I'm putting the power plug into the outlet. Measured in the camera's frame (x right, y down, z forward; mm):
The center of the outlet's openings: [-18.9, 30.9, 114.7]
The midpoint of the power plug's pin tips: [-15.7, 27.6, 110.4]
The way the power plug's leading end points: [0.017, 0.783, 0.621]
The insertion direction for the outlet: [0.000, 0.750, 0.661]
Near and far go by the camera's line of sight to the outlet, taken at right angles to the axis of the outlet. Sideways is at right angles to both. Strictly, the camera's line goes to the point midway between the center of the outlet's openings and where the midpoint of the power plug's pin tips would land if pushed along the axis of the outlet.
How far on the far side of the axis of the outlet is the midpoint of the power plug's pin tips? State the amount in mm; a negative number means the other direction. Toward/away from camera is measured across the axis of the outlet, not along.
-1.8

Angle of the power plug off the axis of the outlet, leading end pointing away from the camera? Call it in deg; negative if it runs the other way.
-3

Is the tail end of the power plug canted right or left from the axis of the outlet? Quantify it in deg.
0°

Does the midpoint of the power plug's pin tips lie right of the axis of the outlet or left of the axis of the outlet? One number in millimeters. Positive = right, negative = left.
2.8
